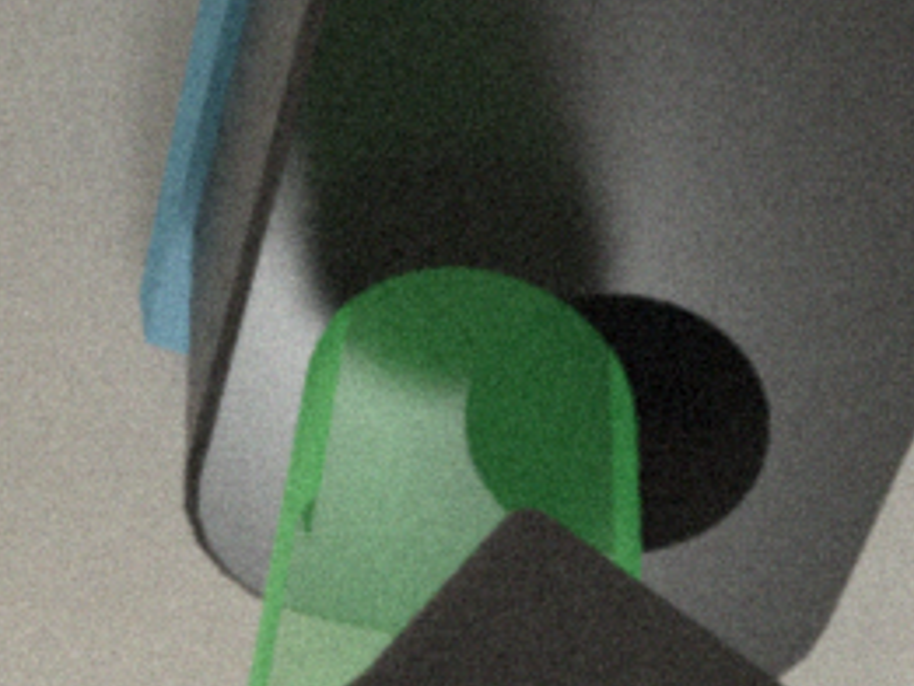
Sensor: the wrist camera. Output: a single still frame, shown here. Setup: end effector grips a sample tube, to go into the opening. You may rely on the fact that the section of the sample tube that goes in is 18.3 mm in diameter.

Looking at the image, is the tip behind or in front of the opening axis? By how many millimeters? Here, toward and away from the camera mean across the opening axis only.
in front, 7 mm

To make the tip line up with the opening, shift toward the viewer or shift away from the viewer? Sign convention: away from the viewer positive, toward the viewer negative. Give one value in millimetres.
7

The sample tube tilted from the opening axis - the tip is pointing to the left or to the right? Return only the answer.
right

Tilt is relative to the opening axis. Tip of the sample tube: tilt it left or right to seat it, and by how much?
Left by 5°

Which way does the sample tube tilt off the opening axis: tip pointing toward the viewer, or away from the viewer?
away

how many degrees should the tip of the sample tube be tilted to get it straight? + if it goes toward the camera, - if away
+4°
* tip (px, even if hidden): (473, 409)
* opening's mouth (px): (621, 429)
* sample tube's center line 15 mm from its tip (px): (464, 537)
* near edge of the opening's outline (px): (602, 293)
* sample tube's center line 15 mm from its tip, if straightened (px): (491, 553)
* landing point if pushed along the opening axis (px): (464, 340)
